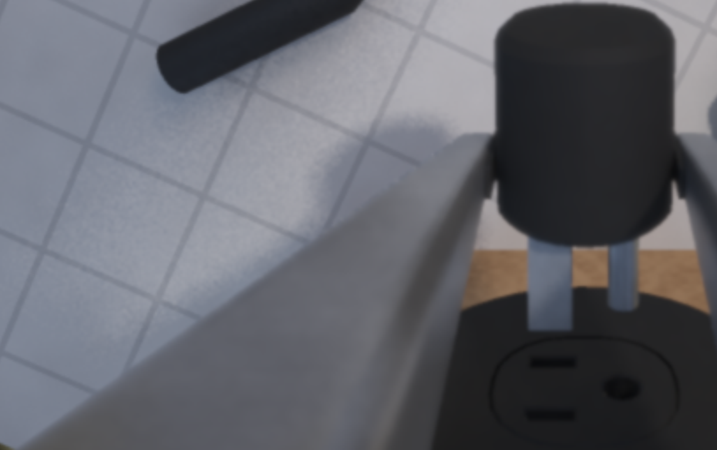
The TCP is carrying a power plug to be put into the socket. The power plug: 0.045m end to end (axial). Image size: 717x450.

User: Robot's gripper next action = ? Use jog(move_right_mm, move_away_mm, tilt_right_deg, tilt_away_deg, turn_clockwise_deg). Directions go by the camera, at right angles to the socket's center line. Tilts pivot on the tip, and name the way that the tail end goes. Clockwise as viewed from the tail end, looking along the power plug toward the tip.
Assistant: jog(-0.1, 0.0, 0, 0, 0)
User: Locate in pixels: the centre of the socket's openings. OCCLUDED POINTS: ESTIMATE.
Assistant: (584, 386)
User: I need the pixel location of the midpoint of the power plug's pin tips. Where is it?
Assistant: (584, 305)
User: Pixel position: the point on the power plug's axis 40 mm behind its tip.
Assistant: (584, 54)
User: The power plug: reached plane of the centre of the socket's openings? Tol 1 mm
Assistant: no
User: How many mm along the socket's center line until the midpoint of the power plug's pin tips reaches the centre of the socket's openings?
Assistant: 13.7 mm
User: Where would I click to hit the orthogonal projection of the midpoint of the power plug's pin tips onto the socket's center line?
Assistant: (584, 305)
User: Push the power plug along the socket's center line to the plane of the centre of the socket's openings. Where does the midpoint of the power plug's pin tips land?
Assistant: (584, 386)
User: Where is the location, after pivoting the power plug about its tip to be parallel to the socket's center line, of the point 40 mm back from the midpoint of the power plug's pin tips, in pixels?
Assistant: (584, 53)
